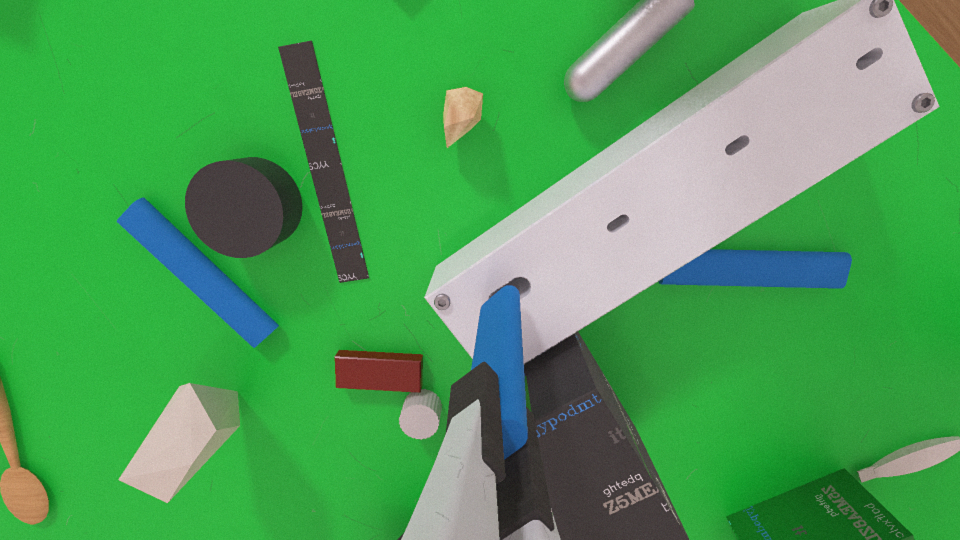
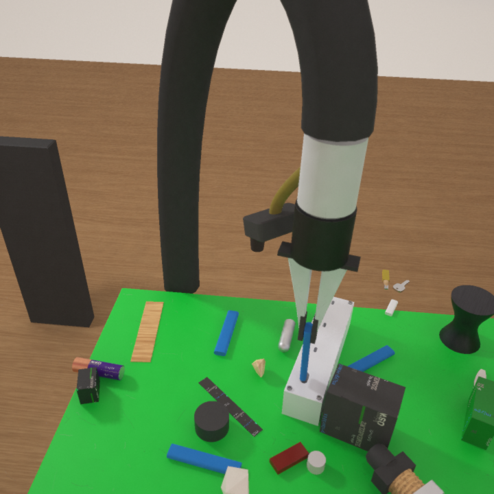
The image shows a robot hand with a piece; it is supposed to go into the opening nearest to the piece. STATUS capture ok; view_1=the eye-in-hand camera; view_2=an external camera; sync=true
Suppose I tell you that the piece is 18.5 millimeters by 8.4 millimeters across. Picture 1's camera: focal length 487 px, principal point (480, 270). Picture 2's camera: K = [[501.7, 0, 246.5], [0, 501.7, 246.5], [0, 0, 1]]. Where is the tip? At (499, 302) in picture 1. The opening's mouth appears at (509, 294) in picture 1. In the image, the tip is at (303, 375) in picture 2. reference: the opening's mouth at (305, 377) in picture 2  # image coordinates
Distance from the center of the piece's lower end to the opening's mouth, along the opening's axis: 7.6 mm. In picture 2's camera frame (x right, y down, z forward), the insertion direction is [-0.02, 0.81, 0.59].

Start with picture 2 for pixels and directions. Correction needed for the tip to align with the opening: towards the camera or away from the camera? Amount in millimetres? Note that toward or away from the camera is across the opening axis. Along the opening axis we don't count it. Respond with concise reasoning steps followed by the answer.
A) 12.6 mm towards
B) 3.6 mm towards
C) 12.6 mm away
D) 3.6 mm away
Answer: Picture 2: tip at (303, 375), opening at (305, 377)
Picture 1: tip at (499, 302), opening at (509, 294)
Let g be the gap along the axis, d the offset away from picture 2's camera, and s the offset to the right in picture 2
s ≈ -2.4 mm
In picture 2 it looks 2.1 mm out along the axis: 0.64 g + 0.77 d = 2.1
In picture 1 it looks 2.9 mm out along the axis: 0.34 g - 0.58 d + 0.74 s = 2.9
Solving: g = 7.6 mm, d = -3.6 mm
Answer: D
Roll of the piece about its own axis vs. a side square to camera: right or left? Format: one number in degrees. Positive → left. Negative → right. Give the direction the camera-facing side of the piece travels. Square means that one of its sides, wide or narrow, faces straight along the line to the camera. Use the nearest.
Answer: +4
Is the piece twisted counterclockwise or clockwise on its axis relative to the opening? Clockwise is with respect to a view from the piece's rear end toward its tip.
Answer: Counterclockwise
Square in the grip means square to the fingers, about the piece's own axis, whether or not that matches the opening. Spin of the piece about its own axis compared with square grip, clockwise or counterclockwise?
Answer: Counterclockwise
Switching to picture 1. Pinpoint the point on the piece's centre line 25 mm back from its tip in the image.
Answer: (498, 328)
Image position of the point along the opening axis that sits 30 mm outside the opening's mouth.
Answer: (513, 322)
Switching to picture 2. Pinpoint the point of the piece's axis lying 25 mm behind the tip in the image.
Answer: (304, 363)
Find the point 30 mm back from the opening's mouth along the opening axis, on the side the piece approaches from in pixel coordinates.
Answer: (307, 362)
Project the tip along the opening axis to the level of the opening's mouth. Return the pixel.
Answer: (302, 379)
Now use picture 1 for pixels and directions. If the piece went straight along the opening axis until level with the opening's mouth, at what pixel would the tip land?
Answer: (499, 296)
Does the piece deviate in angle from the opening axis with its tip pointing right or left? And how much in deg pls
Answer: 2 deg right
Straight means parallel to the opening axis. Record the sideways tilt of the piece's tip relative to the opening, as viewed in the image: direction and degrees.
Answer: Right, 2°
